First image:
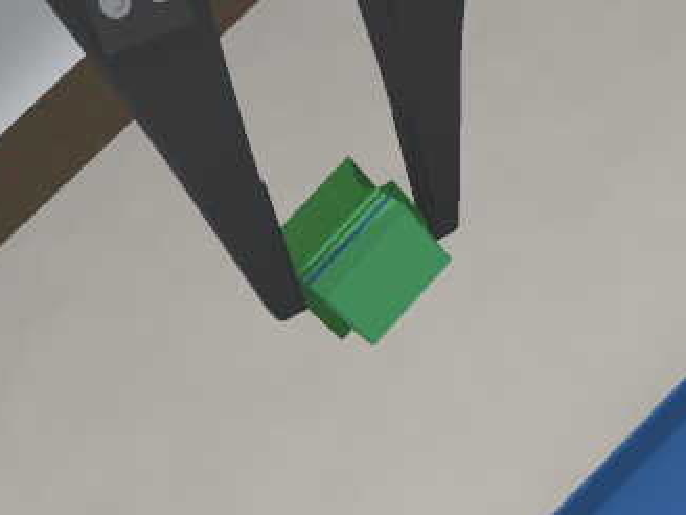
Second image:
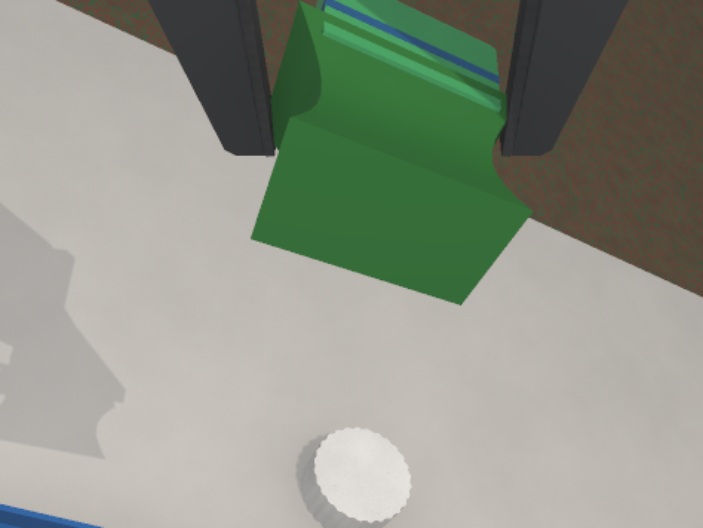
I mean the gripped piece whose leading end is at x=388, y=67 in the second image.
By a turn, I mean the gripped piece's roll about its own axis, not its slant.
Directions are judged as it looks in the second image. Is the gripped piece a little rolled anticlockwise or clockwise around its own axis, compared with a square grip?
Clockwise
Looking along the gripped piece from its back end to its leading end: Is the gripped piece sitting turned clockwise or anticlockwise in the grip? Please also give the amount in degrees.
23° clockwise
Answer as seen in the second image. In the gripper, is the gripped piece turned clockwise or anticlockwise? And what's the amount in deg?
23° clockwise
